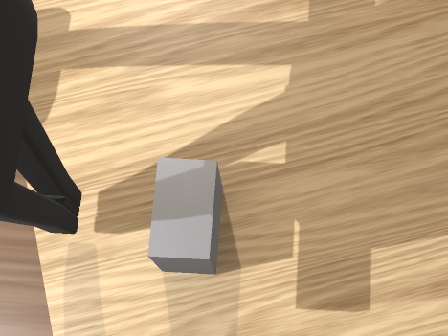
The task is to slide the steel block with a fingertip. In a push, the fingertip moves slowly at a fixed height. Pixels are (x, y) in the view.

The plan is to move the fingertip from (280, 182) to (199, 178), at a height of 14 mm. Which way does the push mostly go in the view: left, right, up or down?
left

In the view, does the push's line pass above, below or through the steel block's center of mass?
Above it

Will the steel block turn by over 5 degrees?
Yes
